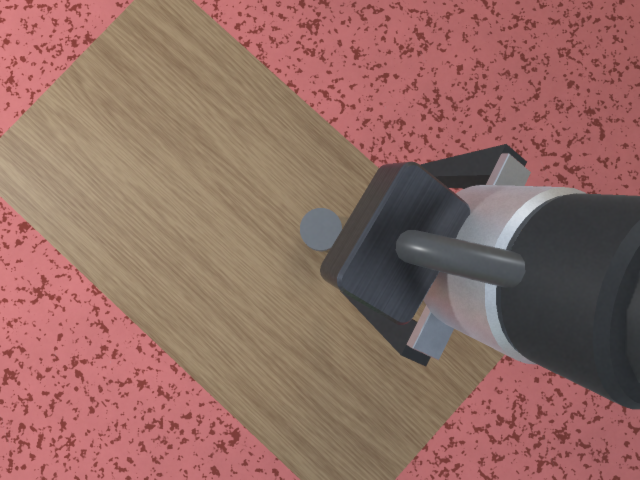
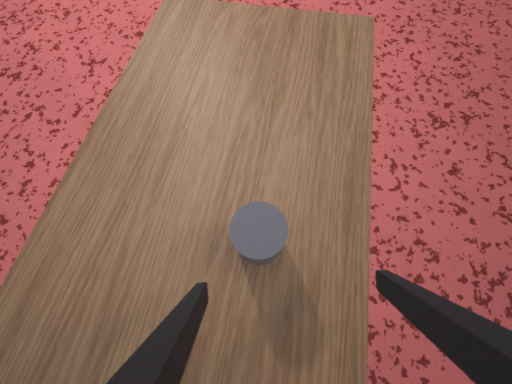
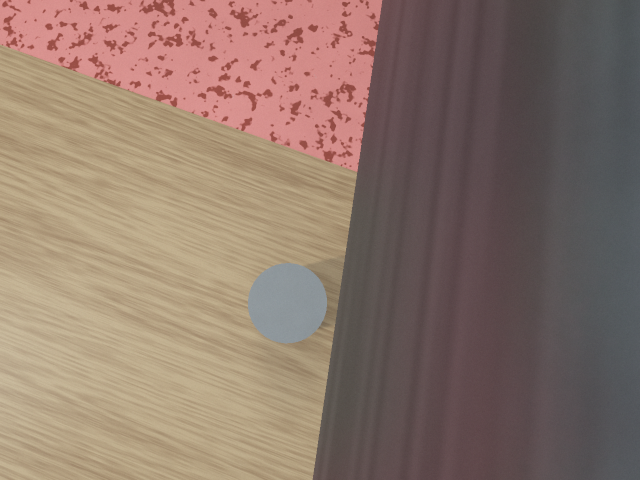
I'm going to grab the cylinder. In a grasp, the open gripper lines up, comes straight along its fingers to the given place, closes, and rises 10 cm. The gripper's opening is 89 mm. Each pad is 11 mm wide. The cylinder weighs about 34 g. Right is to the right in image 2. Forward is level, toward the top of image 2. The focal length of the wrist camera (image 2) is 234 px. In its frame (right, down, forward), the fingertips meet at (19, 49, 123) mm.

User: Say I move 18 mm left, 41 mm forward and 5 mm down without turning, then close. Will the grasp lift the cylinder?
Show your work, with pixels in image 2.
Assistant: Open fingertips: (185, 218) and (328, 208)
Their height above the table: 35 mm
Way in: clear.
The fingers overlap it by 8 mm from their tips.
Width at the pads: 33 mm
Once gripped, the pads press on it about 10° from head-on.
Weight: about 34 g
Center of mass: (259, 236)
The pads can hold that.
Answer: Yes.

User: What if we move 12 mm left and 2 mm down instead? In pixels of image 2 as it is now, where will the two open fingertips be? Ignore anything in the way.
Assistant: (186, 290) and (351, 279)
